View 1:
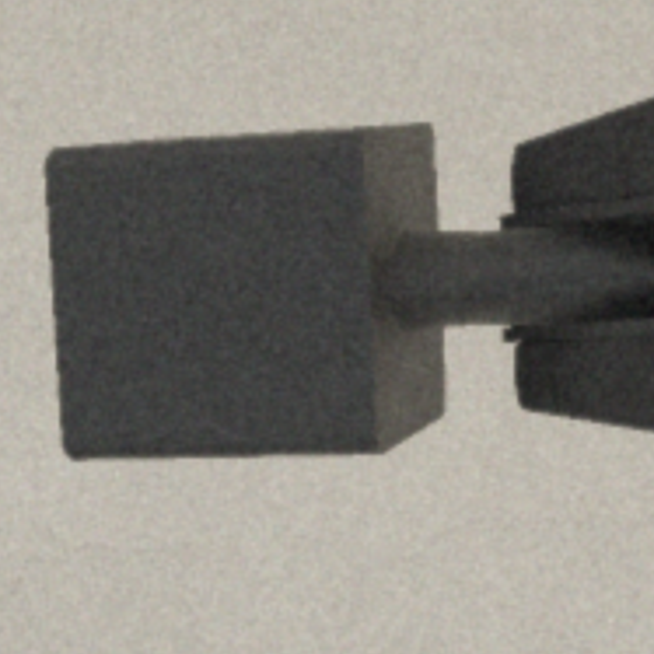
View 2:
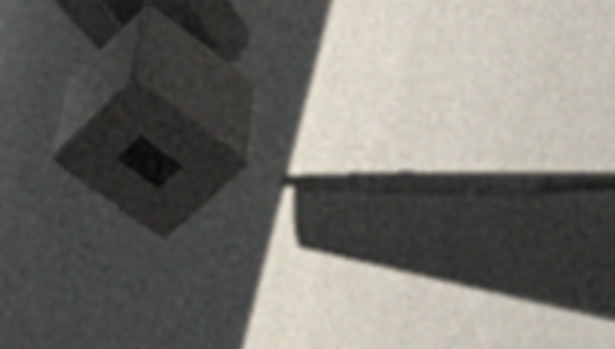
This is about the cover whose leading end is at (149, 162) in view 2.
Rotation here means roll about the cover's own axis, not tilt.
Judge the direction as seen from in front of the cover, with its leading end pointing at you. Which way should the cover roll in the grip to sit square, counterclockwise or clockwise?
Counterclockwise

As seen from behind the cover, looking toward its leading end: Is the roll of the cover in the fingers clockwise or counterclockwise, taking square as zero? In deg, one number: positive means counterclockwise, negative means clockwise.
+6

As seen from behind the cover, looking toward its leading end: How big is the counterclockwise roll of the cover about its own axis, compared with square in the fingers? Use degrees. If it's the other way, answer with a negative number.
+6

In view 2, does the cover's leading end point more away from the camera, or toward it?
Toward
